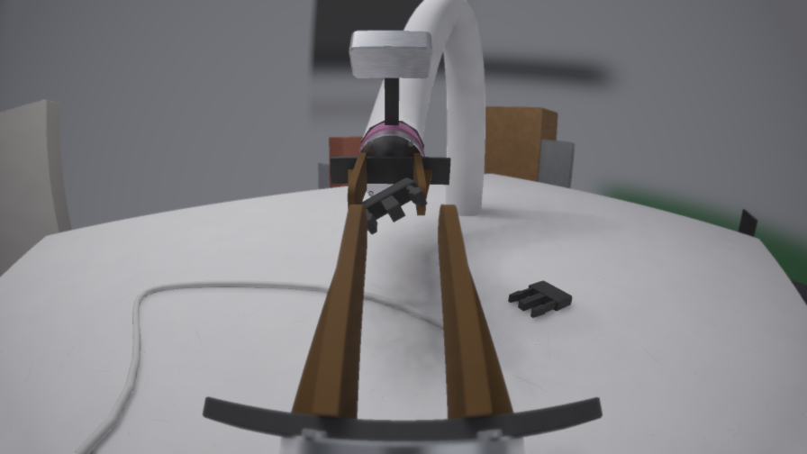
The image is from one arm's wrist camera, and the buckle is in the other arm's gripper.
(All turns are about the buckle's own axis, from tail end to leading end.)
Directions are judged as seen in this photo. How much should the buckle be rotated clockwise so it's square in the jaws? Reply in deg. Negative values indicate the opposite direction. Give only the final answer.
28

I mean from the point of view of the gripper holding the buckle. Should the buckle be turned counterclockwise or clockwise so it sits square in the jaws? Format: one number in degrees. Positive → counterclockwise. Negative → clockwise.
28

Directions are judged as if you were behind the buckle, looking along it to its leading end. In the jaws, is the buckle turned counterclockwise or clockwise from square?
Clockwise
